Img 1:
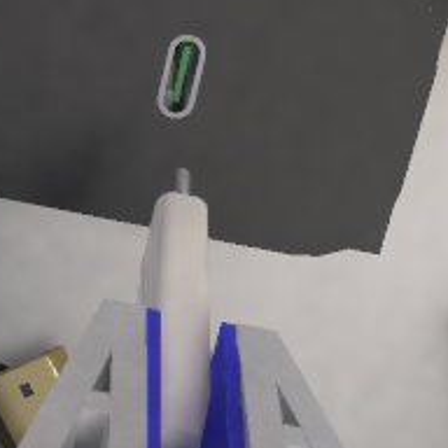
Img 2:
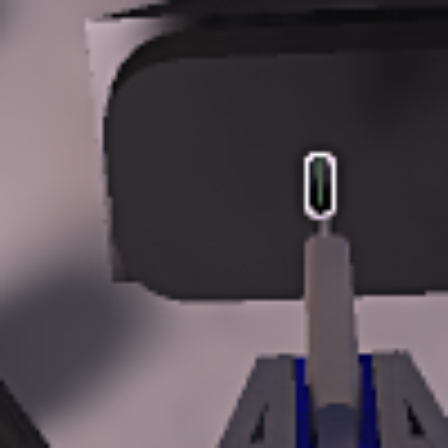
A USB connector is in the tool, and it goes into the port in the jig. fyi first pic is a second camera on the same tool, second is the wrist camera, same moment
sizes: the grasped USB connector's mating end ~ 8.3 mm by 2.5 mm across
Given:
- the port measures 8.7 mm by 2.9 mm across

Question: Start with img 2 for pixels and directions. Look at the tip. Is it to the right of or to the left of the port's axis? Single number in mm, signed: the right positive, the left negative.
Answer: 0.3

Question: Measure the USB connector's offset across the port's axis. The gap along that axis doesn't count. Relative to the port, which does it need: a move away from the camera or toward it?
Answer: away

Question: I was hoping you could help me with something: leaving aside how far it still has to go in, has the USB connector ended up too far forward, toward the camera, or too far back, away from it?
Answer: forward

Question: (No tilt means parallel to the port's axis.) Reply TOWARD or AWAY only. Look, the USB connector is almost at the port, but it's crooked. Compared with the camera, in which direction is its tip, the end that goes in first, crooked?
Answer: AWAY

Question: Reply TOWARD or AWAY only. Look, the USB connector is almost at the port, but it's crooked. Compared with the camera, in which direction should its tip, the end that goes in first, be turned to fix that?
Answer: TOWARD
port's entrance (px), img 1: x=181, y=76
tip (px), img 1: x=174, y=203
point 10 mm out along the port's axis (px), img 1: x=183, y=107
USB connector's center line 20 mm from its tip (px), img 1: x=172, y=309
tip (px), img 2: x=325, y=249
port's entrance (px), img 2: x=320, y=185
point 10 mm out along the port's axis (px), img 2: x=322, y=221
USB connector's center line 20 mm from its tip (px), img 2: x=330, y=326
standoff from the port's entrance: 25.3 mm
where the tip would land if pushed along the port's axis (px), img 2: x=320, y=154
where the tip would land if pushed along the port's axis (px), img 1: x=171, y=114

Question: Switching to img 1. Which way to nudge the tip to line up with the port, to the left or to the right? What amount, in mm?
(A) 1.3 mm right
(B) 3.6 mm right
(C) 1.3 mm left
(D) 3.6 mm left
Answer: A

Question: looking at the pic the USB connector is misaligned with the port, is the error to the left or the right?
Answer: to the left
